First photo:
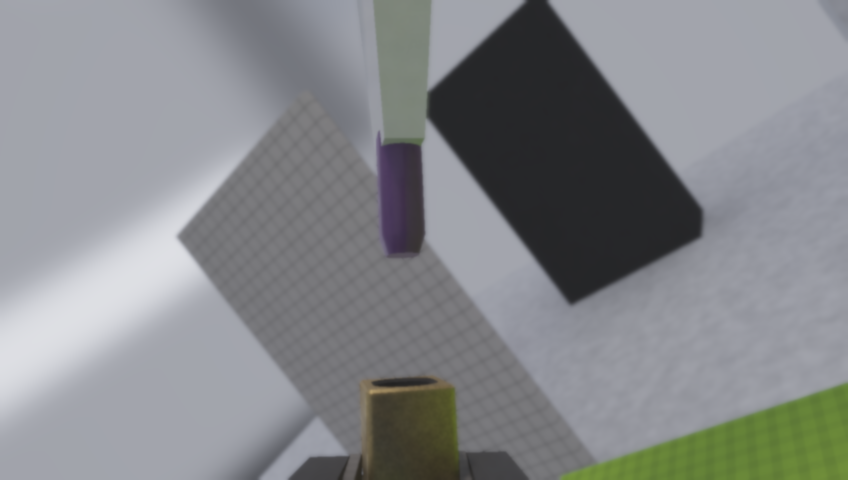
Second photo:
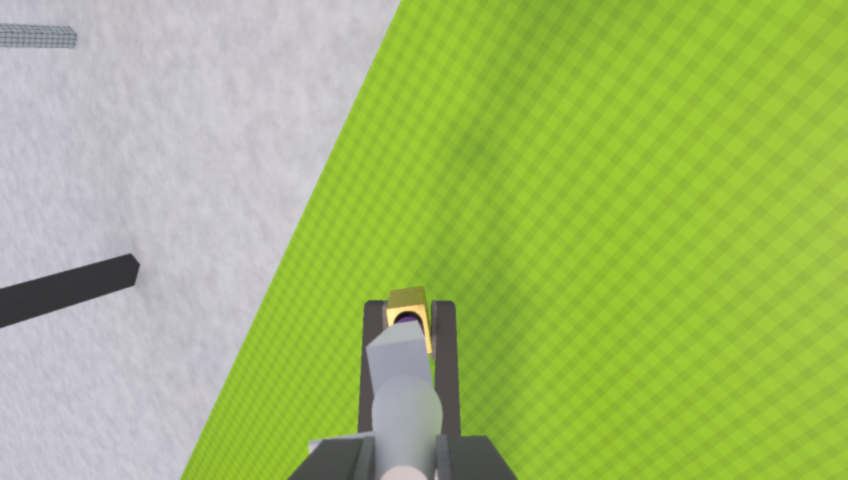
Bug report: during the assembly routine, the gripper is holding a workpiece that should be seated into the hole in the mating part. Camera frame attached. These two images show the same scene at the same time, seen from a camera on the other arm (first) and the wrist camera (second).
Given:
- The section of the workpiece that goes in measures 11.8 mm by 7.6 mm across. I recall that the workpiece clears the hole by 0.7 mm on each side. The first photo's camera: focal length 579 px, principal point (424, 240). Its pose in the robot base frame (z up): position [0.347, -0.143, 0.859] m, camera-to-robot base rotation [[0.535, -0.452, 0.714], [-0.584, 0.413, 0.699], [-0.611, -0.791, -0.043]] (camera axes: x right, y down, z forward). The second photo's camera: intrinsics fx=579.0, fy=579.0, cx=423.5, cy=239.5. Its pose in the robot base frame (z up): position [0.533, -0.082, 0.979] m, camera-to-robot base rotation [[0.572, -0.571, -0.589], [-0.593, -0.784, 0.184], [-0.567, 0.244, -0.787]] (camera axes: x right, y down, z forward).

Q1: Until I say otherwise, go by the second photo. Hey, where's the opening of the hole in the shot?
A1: (409, 331)
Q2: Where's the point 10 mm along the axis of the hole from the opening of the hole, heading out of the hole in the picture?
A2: (408, 340)
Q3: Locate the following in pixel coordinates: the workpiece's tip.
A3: (409, 333)
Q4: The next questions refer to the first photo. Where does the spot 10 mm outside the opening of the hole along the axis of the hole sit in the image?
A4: (401, 318)
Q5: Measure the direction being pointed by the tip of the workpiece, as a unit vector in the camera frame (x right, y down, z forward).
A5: [0.04, 0.99, -0.14]
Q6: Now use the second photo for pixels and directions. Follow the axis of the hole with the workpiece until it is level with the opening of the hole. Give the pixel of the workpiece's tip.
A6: (410, 315)
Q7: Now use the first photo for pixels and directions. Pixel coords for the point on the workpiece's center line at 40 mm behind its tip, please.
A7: (394, 36)
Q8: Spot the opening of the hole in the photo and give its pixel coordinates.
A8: (403, 381)
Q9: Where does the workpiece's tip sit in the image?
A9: (402, 255)
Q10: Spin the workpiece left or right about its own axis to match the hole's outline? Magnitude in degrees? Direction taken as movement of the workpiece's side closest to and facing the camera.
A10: 0°
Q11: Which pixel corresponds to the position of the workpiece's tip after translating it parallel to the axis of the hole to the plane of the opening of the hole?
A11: (408, 378)
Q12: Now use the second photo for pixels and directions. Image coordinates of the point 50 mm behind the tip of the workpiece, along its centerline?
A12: (407, 402)
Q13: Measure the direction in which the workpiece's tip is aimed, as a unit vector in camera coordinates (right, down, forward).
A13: [-0.01, -0.12, 0.99]
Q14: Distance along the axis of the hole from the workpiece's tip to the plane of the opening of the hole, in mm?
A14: 21 mm
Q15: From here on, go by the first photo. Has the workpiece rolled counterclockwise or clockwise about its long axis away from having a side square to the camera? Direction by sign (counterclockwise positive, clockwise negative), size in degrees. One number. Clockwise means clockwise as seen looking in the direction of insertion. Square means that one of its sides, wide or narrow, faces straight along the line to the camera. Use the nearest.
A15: 7
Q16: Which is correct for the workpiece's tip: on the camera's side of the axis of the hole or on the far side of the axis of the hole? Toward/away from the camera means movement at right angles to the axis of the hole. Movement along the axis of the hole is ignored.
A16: far side
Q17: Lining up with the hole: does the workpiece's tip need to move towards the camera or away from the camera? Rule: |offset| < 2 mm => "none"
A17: towards
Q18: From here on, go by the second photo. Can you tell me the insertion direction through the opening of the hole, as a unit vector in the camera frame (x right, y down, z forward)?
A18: [-0.01, -0.12, 0.99]
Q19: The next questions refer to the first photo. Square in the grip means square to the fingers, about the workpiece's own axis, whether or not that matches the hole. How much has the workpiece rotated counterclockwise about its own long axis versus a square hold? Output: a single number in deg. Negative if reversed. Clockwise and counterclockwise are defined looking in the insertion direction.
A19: 8
